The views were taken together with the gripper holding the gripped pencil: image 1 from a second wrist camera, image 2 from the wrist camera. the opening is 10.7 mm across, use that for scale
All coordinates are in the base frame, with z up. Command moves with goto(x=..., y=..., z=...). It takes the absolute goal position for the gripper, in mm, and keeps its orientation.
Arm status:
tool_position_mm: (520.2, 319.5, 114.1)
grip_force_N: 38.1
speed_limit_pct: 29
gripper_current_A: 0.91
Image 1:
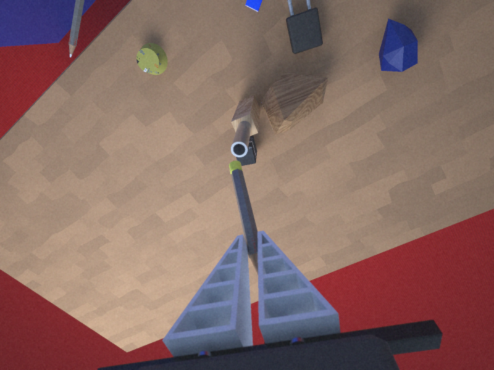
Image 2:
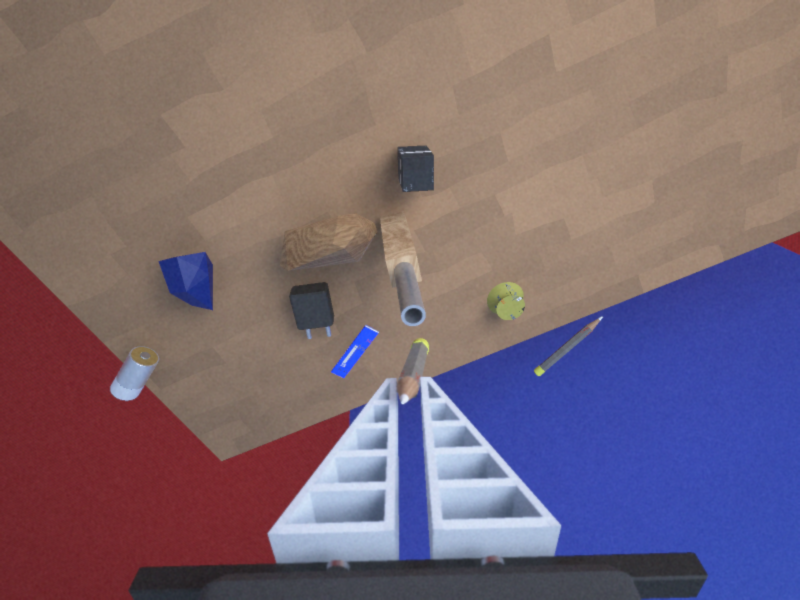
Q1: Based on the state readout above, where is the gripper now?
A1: (520.2, 319.5, 114.1)
